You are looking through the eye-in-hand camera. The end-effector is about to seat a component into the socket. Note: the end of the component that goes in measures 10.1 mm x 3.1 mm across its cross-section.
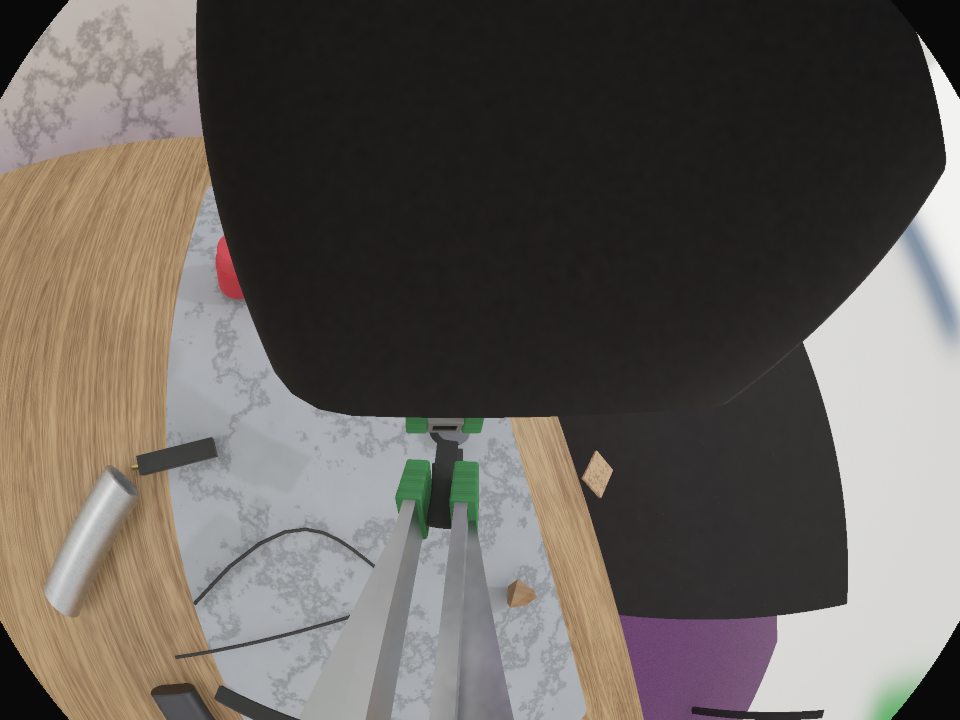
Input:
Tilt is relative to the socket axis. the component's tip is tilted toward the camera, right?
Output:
no

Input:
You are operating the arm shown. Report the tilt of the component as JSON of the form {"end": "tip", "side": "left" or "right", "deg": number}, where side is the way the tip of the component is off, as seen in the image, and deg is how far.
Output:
{"end": "tip", "side": "right", "deg": 9}

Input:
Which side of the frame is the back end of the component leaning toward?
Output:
Left

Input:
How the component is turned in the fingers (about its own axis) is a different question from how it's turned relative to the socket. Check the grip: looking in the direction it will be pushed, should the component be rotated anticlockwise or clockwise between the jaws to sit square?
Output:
It should be rotated anticlockwise between the jaws.

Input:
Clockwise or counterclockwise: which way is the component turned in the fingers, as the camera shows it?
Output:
clockwise

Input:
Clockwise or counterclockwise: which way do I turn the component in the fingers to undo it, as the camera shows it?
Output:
counterclockwise

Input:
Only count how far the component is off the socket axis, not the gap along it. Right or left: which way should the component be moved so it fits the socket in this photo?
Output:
left

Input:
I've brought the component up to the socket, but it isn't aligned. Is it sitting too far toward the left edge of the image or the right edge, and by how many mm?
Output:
The right edge, 1 mm

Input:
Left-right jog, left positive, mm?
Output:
1 mm
